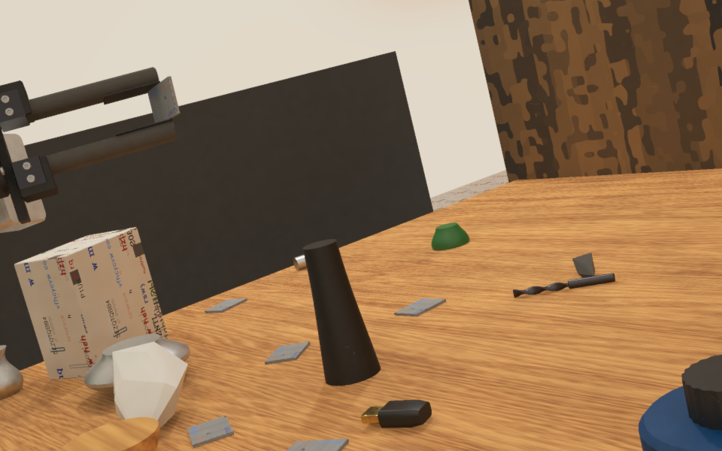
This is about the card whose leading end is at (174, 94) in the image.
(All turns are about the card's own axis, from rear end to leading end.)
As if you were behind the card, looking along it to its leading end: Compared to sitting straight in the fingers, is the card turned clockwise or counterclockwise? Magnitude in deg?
4.6 deg counterclockwise

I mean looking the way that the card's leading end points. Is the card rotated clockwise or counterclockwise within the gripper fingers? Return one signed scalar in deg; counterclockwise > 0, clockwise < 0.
+4.6

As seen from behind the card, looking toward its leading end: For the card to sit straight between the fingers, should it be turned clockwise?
yes

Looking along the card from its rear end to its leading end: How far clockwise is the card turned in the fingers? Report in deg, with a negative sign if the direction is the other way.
-4.6
